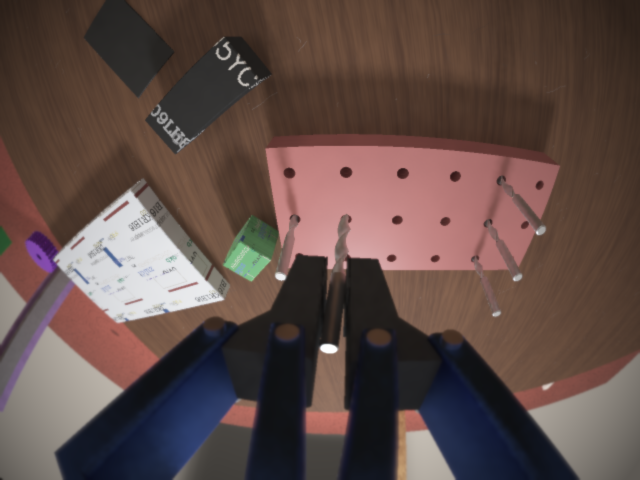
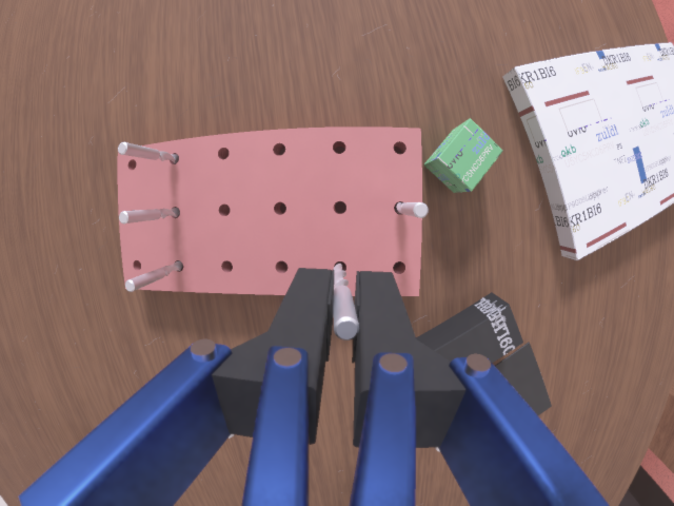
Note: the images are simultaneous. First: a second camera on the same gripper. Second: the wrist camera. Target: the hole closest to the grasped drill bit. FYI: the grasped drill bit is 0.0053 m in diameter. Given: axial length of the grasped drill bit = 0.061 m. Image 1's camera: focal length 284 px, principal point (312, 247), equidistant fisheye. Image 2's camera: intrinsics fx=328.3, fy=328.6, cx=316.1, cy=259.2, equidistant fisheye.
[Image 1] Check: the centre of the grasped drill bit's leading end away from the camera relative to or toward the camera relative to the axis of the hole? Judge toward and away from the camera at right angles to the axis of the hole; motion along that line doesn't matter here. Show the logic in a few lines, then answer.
Leading end at (345, 218), hole at (346, 172)
Gap along the axis ≈ 33.5 mm
Pushed straight in, it lands at (345, 182)
Its miss has a component of 9.9 px away from the camera
Scale that way ≈ 1.73 px/mm
Offset = 9.9 / 1.73 = 5.7 mm
=> away
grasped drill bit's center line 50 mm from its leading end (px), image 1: (333, 316)
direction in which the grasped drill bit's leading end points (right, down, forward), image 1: [0.16, -0.65, 0.75]
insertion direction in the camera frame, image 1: [0.10, -0.65, 0.75]
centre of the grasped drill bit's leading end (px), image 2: (338, 270)
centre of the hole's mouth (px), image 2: (340, 267)
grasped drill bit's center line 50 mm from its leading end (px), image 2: (344, 312)
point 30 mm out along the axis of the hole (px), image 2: (338, 282)
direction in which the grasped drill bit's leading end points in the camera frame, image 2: [0.04, -0.17, 0.98]
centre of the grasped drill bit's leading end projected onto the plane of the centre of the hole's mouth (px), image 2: (340, 256)
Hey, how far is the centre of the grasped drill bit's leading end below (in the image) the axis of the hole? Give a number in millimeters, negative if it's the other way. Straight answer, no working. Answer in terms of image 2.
-5.7
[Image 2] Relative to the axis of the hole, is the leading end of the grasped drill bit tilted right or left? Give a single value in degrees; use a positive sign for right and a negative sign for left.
-3
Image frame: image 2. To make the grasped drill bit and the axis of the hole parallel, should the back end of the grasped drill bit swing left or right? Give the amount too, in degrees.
left, 3°
